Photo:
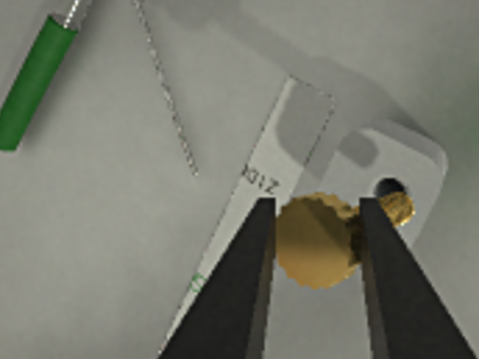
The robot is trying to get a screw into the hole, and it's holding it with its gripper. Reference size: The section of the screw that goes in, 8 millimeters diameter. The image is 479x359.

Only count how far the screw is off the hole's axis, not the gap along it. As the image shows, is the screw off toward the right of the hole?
Yes
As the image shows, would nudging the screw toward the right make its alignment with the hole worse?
Yes
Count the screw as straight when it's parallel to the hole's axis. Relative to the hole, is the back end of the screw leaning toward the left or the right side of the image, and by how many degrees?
Toward the left side, 18.5 degrees
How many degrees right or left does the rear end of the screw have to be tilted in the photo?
18.5° right.
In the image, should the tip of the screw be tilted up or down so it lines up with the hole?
up
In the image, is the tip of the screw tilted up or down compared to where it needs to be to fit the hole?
down
